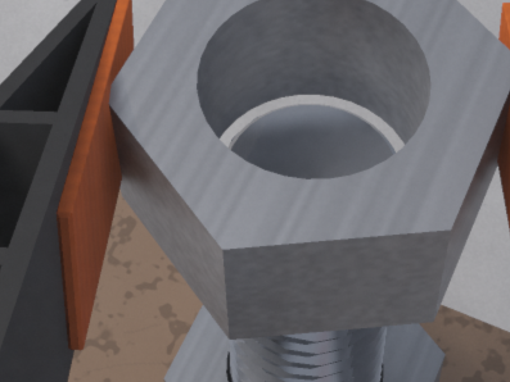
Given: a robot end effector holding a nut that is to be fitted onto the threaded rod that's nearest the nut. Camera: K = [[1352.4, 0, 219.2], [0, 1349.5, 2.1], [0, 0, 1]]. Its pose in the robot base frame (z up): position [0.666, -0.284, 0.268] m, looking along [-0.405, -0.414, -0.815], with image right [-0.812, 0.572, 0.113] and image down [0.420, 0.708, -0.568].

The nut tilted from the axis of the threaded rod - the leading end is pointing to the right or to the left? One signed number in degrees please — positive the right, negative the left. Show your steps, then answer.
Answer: Leading end at [310, 180]
20 mm back along its center line: [313, 81]
If it were straight, that would be at [313, 81]
The difference has a component of 0.9 px to the left
At about 9.47 px/mm, that's 0.9 / 9.47 = 0.1 mm
Its back end leans asin(0.1 / 20) = 0° that way
So: 0
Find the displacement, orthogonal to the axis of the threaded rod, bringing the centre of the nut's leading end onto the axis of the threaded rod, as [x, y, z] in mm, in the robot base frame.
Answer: [-3.5, -4.2, -0.3]
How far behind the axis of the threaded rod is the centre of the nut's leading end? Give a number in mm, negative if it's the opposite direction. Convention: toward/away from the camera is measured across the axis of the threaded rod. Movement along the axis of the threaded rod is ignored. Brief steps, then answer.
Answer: Leading end at [310, 180], threaded rod at [311, 176]
Gap along the axis ≈ 8.0 mm
Pushed straight on, it lands at [309, 215]
Its miss has a component of 38.6 px toward the viewer
Scale that way ≈ 7.02 px/mm
Offset = 38.6 / 7.02 = 5.5 mm
So: -5.5
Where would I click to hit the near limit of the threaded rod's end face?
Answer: [308, 254]
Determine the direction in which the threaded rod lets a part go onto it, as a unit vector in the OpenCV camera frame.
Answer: [0.03, 0.63, 0.78]
